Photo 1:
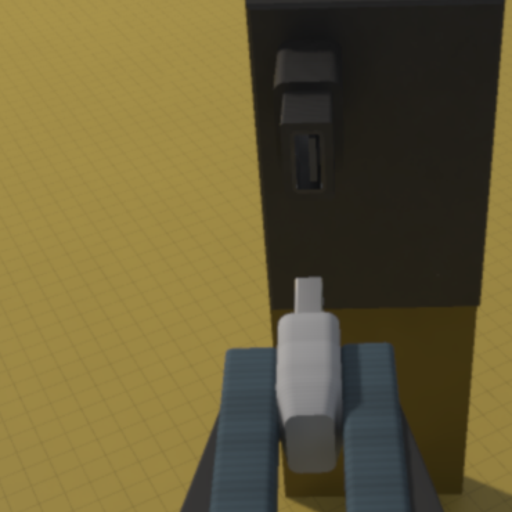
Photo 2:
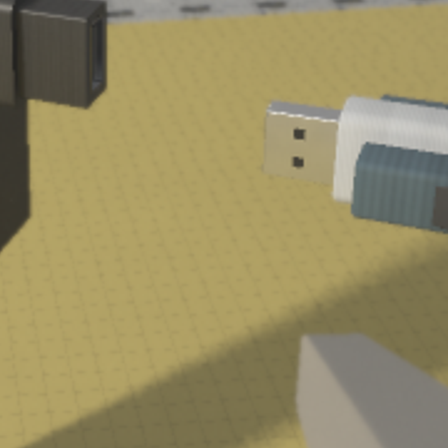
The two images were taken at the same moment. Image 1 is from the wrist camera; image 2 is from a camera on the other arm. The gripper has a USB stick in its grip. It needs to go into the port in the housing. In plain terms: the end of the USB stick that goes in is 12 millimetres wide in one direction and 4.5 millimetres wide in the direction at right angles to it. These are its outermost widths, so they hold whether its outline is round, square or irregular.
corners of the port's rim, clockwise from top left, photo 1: (294, 134), (319, 134), (321, 189), (297, 189)
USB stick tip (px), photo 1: (310, 304)
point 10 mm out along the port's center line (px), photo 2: (151, 63)
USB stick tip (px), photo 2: (267, 136)
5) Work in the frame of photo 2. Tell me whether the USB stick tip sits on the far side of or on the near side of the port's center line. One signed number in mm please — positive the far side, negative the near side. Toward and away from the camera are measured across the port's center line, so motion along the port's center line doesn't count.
5
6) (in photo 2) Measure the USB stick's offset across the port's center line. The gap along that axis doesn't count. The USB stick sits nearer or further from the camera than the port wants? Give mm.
Further, 5 mm.
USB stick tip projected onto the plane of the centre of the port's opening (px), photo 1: (313, 207)
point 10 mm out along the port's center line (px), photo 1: (306, 190)
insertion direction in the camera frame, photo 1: [0.00, -0.60, 0.80]
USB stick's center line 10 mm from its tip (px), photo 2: (328, 146)
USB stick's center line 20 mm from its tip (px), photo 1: (310, 383)
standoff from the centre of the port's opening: 30 mm
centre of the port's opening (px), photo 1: (308, 162)
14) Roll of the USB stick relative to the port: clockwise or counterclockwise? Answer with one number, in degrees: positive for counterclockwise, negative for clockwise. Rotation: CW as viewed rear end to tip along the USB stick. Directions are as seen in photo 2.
0
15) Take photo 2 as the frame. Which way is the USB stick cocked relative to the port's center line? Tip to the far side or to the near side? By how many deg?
1° to the near side
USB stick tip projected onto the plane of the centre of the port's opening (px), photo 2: (97, 107)
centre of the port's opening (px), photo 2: (96, 54)
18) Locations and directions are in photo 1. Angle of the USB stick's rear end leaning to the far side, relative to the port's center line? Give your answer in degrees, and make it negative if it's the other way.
-1
